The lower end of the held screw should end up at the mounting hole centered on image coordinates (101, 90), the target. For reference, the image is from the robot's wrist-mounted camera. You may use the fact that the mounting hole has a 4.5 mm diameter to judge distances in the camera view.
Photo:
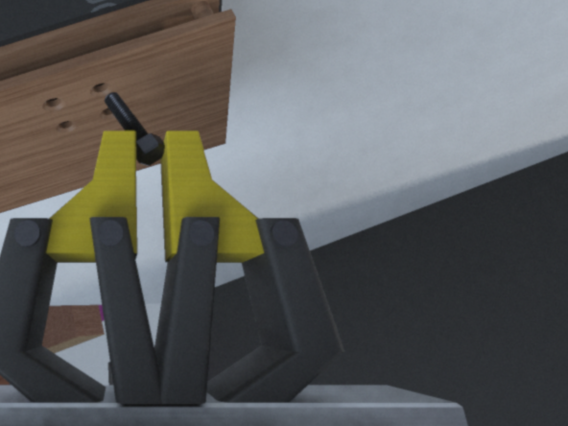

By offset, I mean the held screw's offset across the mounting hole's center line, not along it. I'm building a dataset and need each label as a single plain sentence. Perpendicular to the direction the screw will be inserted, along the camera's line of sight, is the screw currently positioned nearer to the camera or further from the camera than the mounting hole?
It is positioned nearer to the camera.

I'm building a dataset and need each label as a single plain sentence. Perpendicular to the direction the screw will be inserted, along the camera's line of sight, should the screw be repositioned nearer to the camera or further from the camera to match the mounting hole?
It should be repositioned further from the camera.

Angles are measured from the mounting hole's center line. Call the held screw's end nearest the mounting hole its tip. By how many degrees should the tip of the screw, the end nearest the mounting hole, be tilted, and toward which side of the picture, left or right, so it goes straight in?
15° to the right

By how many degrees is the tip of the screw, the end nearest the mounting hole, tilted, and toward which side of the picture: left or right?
15° to the left

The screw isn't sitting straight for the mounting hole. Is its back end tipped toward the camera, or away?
Toward
